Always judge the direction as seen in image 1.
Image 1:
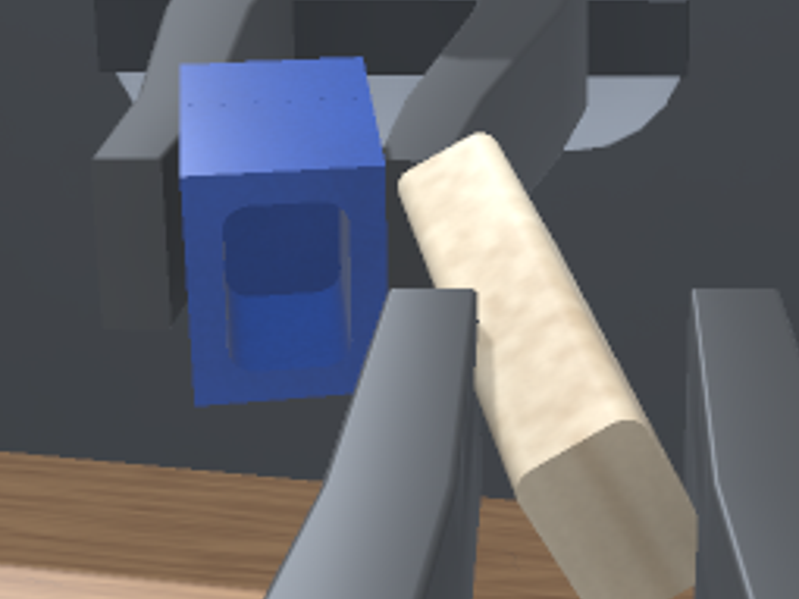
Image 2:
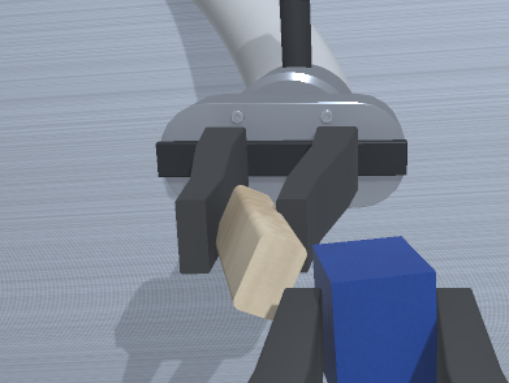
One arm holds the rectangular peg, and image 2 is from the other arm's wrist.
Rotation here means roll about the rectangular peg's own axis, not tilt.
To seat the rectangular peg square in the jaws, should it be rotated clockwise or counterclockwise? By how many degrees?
Clockwise, 26°
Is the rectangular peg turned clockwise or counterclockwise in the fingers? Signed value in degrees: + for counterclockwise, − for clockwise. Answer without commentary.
+26
